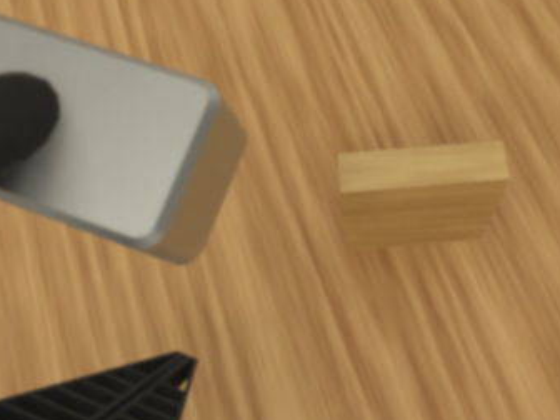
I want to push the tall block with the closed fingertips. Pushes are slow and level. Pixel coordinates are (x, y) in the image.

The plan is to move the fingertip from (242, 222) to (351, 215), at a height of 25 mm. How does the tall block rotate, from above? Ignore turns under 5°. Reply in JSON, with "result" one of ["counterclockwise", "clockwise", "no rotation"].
{"result": "no rotation"}
